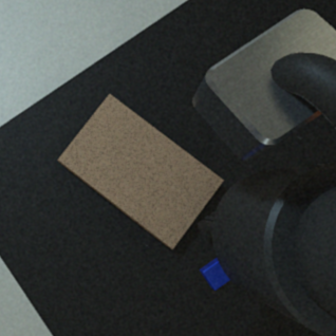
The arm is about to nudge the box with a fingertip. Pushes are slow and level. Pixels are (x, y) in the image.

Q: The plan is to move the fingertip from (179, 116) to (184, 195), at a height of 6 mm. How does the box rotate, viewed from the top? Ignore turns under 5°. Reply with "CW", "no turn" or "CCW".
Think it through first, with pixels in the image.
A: In the image, it goes mostly down.
The center of mass is at (138, 170).
The push's line passes right of the center of mass.
Pushing down, right of the center of mass, turns it clockwise.
Answer: CW
